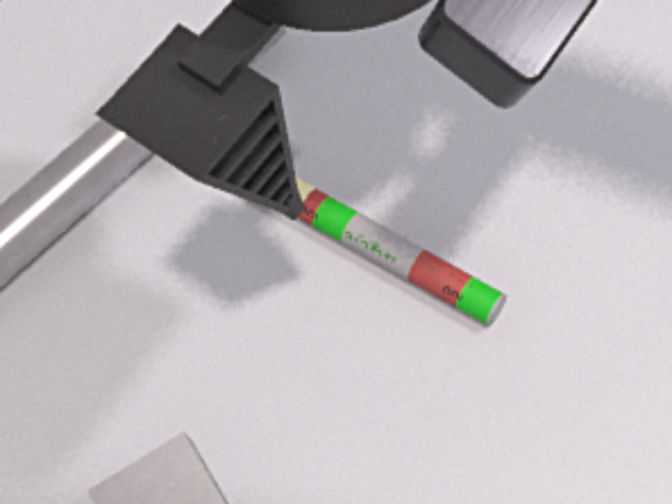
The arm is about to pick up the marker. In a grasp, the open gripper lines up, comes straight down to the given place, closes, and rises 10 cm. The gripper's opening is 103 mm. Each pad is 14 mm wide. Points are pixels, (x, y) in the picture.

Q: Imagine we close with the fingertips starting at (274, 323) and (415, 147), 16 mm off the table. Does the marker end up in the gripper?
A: No.
